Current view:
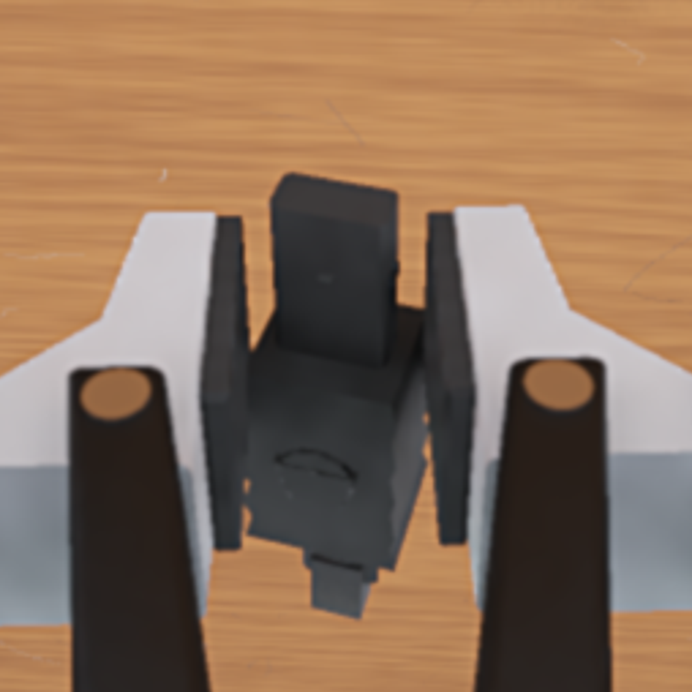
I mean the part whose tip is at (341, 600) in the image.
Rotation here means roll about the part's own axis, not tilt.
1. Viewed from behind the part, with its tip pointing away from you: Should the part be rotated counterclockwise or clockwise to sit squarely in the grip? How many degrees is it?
17.6° counterclockwise
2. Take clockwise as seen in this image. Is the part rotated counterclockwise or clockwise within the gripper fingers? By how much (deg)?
17.6° clockwise
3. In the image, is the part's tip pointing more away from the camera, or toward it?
Away
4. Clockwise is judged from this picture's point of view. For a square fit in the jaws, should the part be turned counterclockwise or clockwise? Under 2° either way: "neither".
Counterclockwise
